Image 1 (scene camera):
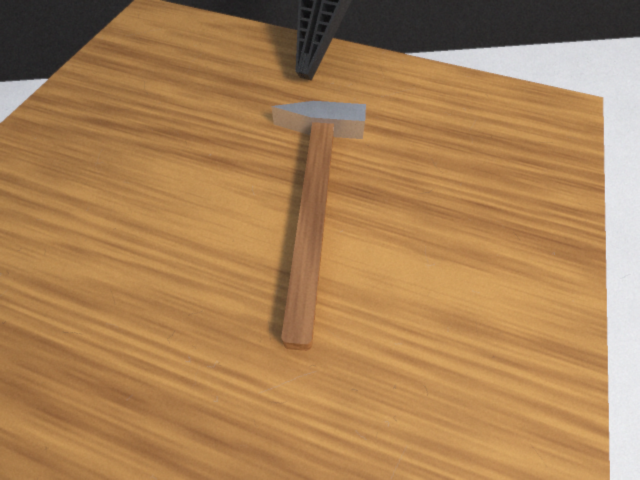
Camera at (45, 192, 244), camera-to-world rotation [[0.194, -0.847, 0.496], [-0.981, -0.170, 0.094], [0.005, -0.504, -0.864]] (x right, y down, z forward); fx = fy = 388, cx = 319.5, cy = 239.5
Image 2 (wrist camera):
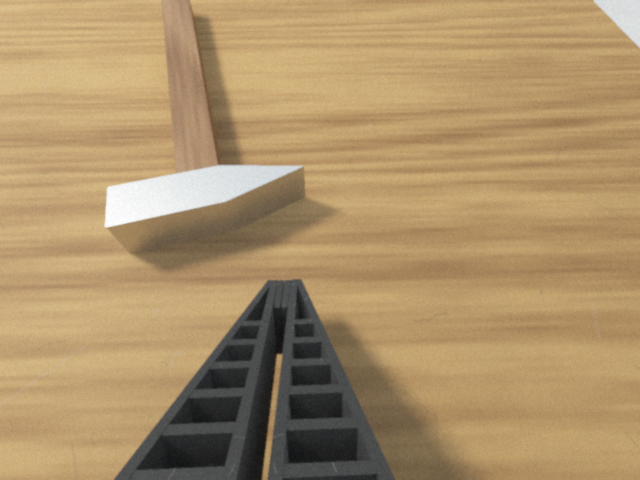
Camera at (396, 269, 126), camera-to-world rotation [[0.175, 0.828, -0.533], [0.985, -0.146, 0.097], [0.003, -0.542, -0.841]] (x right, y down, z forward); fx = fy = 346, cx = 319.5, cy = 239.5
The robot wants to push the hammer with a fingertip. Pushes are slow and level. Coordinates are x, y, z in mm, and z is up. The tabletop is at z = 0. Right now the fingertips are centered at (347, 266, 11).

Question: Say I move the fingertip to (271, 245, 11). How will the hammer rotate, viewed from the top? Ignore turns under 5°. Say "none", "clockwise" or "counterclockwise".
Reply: counterclockwise

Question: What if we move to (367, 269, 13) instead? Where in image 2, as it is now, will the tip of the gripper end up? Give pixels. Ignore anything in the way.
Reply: (305, 355)

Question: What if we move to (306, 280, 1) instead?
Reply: (309, 220)

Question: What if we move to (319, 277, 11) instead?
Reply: (305, 231)

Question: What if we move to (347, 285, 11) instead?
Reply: (340, 292)

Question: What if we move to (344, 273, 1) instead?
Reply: (306, 300)
